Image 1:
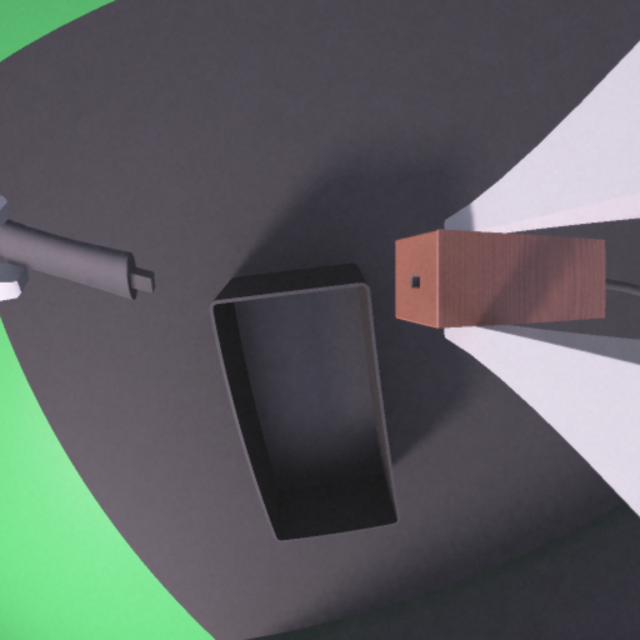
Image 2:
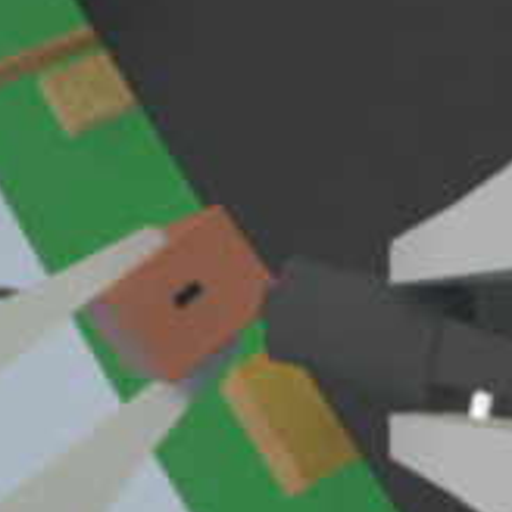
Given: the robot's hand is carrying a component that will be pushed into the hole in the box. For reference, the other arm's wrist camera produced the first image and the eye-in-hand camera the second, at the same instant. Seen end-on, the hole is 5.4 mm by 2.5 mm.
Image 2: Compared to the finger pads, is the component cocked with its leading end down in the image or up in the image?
up
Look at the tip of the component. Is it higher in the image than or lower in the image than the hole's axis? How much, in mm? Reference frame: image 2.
1.8 mm lower
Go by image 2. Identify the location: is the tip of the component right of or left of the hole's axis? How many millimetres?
2.5 mm left
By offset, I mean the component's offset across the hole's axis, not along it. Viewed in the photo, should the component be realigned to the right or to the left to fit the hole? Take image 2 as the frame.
Right
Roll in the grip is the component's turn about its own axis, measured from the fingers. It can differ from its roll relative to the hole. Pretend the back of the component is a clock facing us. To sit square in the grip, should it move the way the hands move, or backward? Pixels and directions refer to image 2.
It should move backward, 10°.
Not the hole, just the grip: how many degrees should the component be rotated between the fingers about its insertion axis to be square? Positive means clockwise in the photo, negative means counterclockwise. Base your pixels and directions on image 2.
-10°
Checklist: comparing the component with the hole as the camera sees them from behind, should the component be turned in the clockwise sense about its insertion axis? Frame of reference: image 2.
Yes
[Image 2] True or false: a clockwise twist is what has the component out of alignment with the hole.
False
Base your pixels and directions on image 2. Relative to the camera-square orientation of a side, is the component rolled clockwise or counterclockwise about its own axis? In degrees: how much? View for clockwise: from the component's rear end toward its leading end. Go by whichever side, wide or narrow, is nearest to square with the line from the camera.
Hard to tell from this view: somewhere between 14° clockwise and 14° counterclockwise. I'd look again from closer, or from another side.
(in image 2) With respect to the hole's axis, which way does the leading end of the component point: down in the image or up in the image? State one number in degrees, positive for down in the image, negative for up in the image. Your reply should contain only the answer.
-8
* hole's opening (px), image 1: (415, 281)
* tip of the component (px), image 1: (153, 282)
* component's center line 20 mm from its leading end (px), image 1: (72, 260)
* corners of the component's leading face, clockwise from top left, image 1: (154, 271), (155, 286), (152, 293), (150, 278)
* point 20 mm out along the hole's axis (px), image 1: (330, 281)
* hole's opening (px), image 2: (188, 295)
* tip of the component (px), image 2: (266, 302)
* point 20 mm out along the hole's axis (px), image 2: (215, 293)
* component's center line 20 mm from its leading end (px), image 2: (348, 324)
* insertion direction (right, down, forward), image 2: [-0.39, -0.03, 0.92]
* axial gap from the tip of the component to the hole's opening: 58.5 mm
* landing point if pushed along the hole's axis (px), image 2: (174, 305)
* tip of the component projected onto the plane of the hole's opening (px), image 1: (420, 282)
